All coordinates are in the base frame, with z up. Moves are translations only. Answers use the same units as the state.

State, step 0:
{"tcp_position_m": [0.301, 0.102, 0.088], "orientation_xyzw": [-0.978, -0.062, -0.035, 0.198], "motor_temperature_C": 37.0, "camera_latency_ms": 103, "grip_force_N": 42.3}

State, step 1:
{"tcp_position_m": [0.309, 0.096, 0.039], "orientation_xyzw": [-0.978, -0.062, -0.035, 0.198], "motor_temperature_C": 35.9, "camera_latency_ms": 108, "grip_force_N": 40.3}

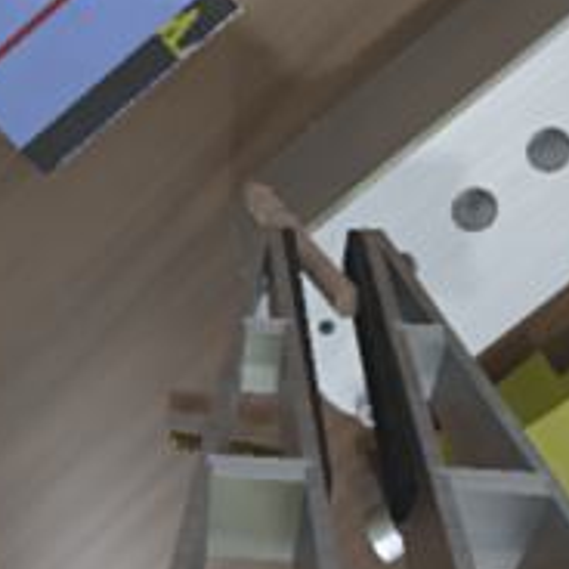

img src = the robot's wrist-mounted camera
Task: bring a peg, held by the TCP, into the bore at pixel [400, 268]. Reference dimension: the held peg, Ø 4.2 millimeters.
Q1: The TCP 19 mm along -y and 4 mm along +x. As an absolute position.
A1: [0.313, 0.077, 0.039]

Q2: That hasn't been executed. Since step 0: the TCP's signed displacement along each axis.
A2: [0.008, -0.006, -0.049]
